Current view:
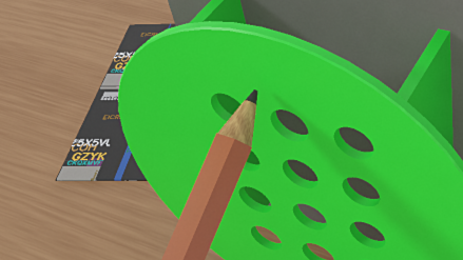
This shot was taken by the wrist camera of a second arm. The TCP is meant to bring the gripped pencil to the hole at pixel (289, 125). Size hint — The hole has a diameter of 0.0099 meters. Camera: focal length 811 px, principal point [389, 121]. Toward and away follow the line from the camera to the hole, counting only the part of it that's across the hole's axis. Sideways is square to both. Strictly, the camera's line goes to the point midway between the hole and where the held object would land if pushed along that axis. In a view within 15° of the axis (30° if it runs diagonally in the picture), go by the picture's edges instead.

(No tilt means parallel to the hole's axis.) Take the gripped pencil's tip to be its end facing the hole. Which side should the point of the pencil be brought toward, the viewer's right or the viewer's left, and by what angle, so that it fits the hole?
The viewer's right, 15°
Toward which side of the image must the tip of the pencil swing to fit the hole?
Right
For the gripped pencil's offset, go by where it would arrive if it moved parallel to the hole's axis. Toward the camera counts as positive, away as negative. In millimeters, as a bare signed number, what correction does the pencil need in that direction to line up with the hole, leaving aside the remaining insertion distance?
-6
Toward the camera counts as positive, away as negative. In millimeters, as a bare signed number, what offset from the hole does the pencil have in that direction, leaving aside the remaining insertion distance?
6
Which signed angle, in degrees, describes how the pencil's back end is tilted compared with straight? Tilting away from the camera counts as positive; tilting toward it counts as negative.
+24°
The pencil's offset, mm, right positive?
-11 mm
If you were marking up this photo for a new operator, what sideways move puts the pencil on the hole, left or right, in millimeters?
Right, 11 mm
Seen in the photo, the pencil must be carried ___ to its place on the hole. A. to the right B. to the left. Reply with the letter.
A
